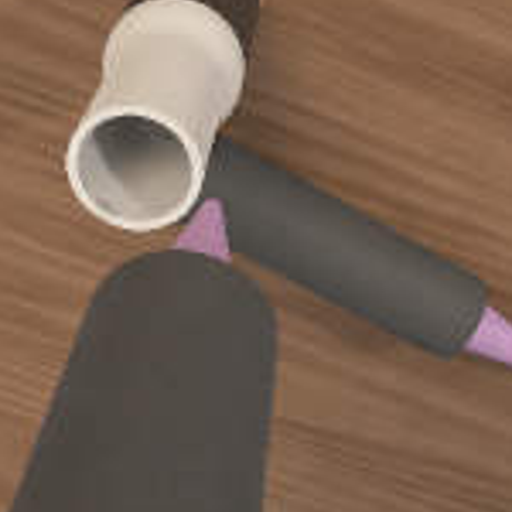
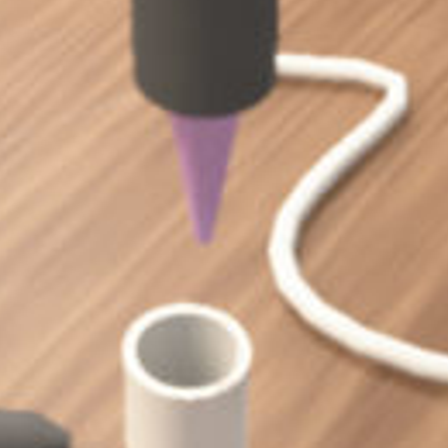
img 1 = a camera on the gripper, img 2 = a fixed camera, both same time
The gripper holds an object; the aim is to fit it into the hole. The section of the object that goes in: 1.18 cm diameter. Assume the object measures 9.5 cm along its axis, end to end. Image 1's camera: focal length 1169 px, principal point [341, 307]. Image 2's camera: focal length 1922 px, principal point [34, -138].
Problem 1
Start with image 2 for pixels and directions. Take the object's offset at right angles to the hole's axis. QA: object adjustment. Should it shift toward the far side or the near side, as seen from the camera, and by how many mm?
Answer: Near side, 11.0 mm

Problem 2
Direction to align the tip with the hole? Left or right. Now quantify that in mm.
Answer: Left, 2.4 mm

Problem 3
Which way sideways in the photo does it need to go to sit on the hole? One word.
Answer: left

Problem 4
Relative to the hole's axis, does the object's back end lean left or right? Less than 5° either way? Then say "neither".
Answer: neither

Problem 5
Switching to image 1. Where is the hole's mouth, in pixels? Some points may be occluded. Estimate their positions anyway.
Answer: [134, 169]

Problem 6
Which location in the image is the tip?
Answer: [211, 208]

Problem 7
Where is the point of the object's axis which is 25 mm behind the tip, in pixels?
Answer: [187, 310]

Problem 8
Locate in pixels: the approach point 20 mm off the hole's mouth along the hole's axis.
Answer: [107, 238]

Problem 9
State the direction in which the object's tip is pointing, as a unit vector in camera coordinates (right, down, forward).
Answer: [0.01, -0.50, 0.86]

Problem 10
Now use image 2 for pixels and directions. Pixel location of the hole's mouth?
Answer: [187, 350]

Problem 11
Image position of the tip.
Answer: [203, 238]

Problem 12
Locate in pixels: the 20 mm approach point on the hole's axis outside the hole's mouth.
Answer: [186, 244]

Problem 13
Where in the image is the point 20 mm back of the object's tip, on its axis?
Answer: [204, 130]

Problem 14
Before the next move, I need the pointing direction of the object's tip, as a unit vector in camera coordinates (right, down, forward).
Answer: [0.04, 0.85, 0.52]

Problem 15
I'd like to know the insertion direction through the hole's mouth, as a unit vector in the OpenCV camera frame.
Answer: [0.04, 0.85, 0.52]

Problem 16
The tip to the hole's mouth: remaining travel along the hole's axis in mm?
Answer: 11.1 mm

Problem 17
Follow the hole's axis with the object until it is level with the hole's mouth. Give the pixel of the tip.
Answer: [203, 295]

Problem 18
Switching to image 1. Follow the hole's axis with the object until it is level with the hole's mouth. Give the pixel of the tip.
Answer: [220, 171]
